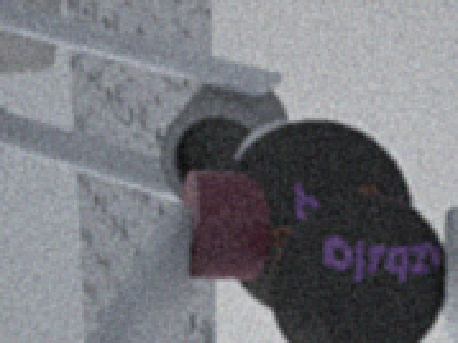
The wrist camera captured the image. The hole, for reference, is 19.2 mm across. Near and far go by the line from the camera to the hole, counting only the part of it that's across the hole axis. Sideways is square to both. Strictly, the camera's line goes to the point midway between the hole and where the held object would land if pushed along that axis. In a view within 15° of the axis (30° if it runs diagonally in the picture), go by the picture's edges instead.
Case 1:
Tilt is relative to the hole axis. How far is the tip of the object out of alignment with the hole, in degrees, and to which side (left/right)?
19 degrees, left

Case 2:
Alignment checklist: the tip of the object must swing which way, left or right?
right
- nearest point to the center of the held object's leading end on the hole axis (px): (194, 208)
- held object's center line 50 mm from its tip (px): (373, 301)
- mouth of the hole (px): (219, 160)
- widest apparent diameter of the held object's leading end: 92 px
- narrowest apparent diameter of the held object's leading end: 82 px
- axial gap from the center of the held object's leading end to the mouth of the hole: 26.2 mm

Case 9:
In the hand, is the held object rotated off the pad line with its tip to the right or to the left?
left
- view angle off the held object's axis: 25°

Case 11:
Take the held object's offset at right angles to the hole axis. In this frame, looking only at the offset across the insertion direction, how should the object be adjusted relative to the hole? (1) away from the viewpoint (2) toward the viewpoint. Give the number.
1
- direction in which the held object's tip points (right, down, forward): [-0.34, -0.24, 0.91]
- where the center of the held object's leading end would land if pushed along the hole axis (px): (293, 123)
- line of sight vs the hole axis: 22°

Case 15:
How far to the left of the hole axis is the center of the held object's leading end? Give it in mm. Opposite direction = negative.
-11.8

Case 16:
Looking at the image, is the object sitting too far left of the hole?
No
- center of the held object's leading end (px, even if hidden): (280, 165)
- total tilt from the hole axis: 20°
